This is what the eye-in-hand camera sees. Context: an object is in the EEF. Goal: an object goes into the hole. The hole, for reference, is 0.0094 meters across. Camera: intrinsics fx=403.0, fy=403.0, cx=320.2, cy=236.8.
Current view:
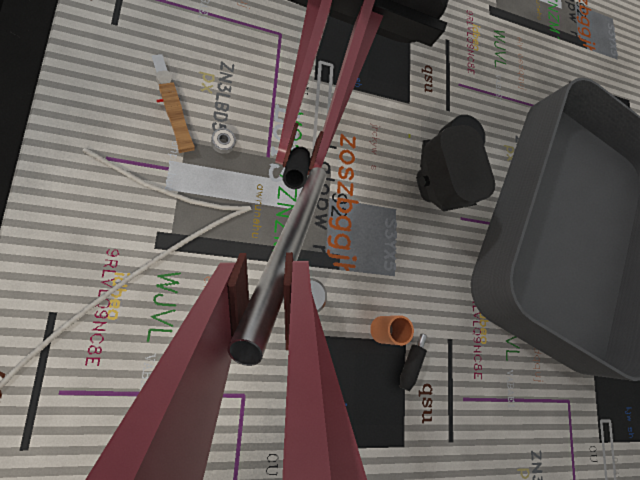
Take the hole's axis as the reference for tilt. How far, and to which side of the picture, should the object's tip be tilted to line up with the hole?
6° to the left
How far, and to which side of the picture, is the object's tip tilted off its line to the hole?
6° to the right
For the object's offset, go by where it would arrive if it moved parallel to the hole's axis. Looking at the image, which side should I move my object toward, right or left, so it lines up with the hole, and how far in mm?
Left, 11 mm
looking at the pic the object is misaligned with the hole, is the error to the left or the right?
to the right
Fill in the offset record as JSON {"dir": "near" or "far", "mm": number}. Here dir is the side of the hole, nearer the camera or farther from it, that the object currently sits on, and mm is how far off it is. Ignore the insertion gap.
{"dir": "near", "mm": 5}
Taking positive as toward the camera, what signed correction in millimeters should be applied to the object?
-5 mm
